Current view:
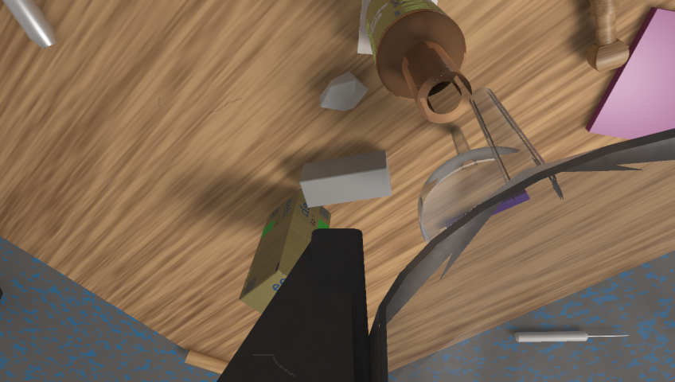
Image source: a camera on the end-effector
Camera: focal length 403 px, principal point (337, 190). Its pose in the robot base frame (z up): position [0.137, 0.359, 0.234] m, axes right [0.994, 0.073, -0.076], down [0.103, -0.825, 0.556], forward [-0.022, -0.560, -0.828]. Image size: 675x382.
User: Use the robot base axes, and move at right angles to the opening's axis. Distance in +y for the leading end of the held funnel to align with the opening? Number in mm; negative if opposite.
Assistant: -1
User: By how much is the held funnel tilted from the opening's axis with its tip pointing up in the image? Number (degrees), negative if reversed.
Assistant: 0
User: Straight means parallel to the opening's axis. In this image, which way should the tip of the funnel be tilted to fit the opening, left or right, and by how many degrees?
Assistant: Left, 4 degrees
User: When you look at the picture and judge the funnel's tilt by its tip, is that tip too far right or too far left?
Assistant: The tip is too far right.
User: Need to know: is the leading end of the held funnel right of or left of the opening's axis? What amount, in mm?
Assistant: Right, 10 mm
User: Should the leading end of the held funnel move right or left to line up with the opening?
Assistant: Left
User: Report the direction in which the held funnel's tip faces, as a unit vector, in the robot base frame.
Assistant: [0.00, 0.01, -1.00]
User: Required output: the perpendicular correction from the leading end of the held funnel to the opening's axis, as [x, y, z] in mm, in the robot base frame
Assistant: [-9.8, -1.1, 0.8]
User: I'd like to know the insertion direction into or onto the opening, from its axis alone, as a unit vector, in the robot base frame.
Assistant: [-0.08, 0.00, -1.00]
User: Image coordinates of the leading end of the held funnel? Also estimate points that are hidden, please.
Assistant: (481, 98)
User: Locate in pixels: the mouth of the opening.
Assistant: (444, 98)
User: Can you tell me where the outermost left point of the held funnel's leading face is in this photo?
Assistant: (469, 98)
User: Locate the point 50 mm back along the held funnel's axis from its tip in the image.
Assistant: (545, 207)
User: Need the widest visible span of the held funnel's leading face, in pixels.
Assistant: 26 px
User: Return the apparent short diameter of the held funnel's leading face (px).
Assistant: 22 px
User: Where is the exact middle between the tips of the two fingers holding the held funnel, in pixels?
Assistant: (568, 273)
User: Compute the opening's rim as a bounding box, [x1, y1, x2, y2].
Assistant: [427, 81, 461, 114]
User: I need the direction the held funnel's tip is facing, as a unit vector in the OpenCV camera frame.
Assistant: [0.07, -0.56, 0.82]
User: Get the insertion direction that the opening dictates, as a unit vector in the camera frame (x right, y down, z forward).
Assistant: [0.00, -0.56, 0.83]
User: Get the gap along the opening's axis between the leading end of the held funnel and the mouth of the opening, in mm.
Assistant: 1 mm
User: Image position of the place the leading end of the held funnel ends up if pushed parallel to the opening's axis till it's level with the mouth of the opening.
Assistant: (480, 97)
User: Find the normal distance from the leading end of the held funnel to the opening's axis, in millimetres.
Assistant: 10 mm
